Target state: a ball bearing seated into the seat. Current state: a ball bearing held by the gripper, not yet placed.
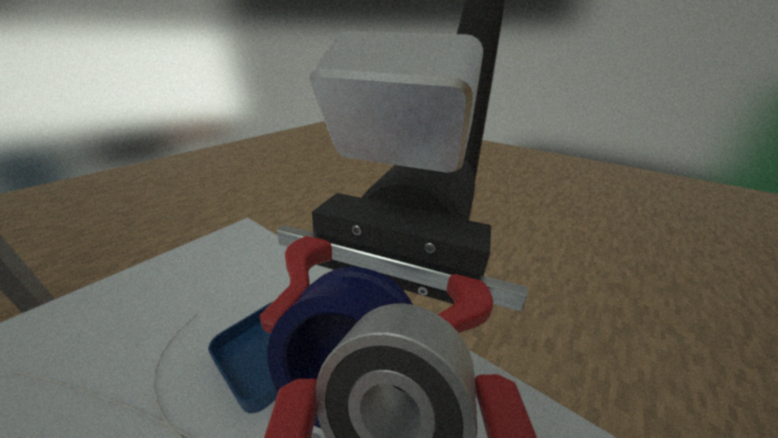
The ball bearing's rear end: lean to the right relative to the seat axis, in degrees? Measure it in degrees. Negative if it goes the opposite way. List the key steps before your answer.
Leading end at (405,368)
10 mm back along its center line: (396,396)
If it were straight, that would be at (400,400)
The difference has a component of 5.0 px to the left
At about 5.04 px/mm, that's 5.0 / 5.04 = 1.0 mm
Its rear end leans asin(1.0 / 10) = 6° that way, so its leading end points to the right
=> -6
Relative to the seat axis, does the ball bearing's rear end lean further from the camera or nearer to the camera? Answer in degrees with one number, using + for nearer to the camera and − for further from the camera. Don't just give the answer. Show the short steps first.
Leading end at (405,368)
10 mm back along its center line: (396,396)
If it were straight, that would be at (400,400)
The difference has a component of 1.0 px nearer to the camera
At about 4.3 px/mm, that's 1.0 / 4.3 = 0.2 mm
Its rear end leans asin(0.2 / 10) = 1° that way, so its leading end points further from the camera
=> +1
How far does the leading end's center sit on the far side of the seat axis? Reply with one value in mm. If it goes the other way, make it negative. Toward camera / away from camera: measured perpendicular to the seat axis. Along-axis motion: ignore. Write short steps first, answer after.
Leading end at (405,368), seat at (335,367)
Gap along the axis ≈ 10.1 mm
Pushed straight in, it lands at (410,344)
Its miss has a component of 51.8 px nearer to the camera
Scale that way ≈ 3.18 px/mm
Offset = 51.8 / 3.18 = 16.3 mm
=> -16.3
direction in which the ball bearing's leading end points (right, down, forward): [0.26, -0.08, 0.96]
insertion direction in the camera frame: [0.18, -0.13, 0.98]
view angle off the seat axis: 40°
